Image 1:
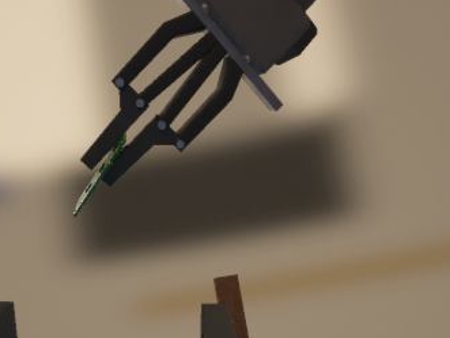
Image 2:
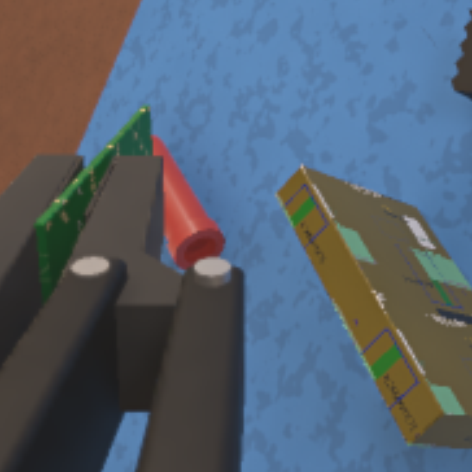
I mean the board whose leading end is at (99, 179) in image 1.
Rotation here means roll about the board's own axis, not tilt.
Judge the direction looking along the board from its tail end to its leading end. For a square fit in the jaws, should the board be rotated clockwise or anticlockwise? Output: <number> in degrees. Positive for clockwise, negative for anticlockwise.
-9

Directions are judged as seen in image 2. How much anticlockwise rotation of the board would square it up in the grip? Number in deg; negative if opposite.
9
